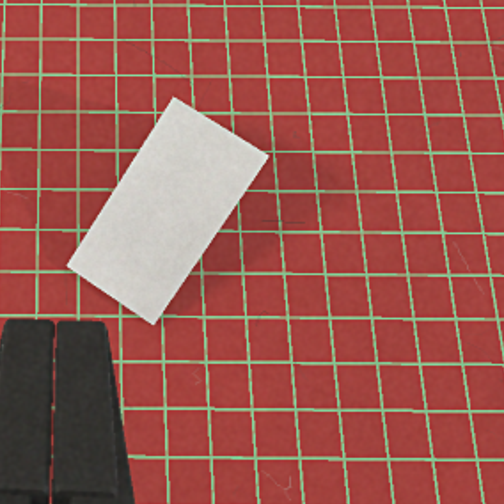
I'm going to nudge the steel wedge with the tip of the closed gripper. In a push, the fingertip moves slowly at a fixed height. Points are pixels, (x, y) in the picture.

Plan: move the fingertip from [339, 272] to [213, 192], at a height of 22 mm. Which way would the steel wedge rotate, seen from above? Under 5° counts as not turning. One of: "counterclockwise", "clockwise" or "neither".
counterclockwise

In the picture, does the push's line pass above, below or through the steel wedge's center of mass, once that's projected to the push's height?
Above it

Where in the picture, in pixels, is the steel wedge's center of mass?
[173, 193]

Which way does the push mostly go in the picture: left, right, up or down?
left
